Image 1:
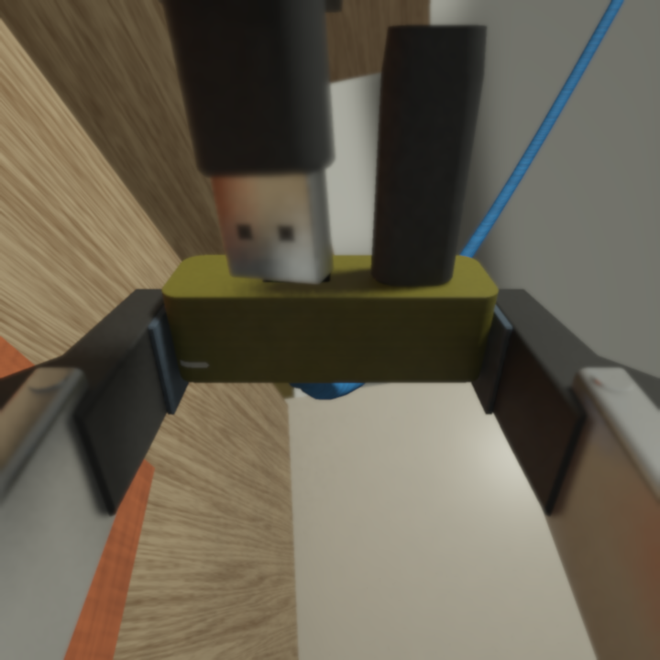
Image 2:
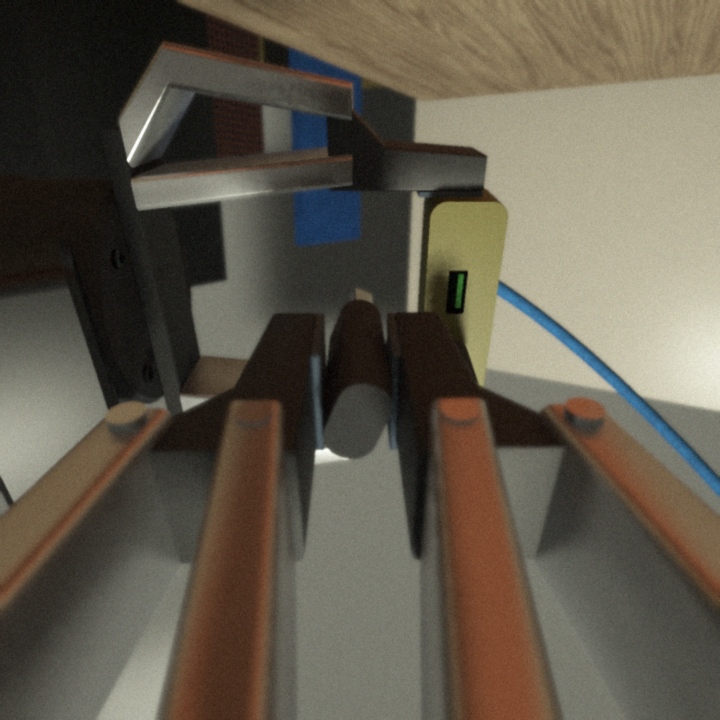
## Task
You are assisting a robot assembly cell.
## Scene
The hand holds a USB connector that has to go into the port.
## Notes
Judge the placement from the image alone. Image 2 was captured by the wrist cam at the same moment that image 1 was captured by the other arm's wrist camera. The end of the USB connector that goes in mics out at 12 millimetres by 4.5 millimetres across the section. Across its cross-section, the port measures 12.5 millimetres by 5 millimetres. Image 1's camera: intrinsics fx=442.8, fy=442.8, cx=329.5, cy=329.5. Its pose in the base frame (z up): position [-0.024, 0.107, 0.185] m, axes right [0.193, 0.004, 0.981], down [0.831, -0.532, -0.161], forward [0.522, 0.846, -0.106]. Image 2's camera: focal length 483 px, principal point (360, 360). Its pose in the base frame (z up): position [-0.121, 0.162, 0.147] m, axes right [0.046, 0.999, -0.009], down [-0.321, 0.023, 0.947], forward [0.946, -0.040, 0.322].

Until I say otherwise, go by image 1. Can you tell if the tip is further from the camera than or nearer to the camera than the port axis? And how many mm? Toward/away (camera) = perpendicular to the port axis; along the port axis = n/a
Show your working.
Image 1: tip at (281, 273), port at (296, 276)
Image 2: tip at (354, 312), port at (456, 292)
Let g be the gap along the axis, d the offset away from image 1's camera, and s the offset to the right in image 1
s ≈ -2.3 mm
In image 1 it looks 0.4 mm out along the axis: 0.91 g + 0.41 d + 0.01 s = 0.4
In image 2 it looks -24.8 mm across the axis (right is positive): 0.95 d - 0.32 s = -24.8
Solving: g = 12.6 mm, d = -26.9 mm
Answer: nearer, 26.9 mm
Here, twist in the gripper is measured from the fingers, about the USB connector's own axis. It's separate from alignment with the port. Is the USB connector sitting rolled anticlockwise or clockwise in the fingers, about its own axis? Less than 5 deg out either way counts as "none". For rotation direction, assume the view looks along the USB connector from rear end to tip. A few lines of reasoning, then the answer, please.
Across its tip, its midline runs from (239, 270) to (327, 277)
Square in the fingers, that would run from (232, 277) to (330, 269)
So it's rolled about 22° clockwise
Answer: clockwise
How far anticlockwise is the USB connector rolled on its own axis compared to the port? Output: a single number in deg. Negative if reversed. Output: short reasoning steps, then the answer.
Across its tip, its midline runs from (239, 270) to (327, 277)
Matched to the port, that would run from (232, 277) to (330, 269)
So it's rolled about 22° clockwise
Answer: -22
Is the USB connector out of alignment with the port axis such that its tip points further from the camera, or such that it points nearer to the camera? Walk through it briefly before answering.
If it were straight, the USB connector would be seen about 66° from end-on
It's seen about 70° from end-on
Its rear end leans 70 - 66 = 4° further from the camera, so its tip points nearer to the camera
Answer: nearer
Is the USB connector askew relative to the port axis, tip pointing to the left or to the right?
right
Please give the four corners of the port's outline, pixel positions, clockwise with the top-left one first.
(265, 271), (330, 271), (330, 282), (261, 282)
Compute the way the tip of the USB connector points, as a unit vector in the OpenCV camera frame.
[0.08, 0.88, 0.47]
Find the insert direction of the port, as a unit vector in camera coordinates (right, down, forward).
[0.00, 0.85, 0.52]
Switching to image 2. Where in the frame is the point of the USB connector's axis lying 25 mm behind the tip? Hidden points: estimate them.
(355, 353)
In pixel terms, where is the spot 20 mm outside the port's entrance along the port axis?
(468, 324)
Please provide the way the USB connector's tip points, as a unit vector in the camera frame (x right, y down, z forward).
[-0.02, -0.43, 0.90]
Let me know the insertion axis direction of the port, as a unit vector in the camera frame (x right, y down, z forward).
[0.03, -0.50, 0.87]
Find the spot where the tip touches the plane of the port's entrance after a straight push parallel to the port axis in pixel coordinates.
(356, 292)
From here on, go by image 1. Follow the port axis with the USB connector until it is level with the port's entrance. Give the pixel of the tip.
(286, 359)
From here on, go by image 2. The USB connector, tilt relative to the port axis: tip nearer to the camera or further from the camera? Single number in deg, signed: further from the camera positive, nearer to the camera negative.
4
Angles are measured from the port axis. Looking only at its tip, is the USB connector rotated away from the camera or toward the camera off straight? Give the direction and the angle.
Away from the camera, 4°
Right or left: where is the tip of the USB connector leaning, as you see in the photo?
left
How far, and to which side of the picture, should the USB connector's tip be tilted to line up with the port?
4° to the right
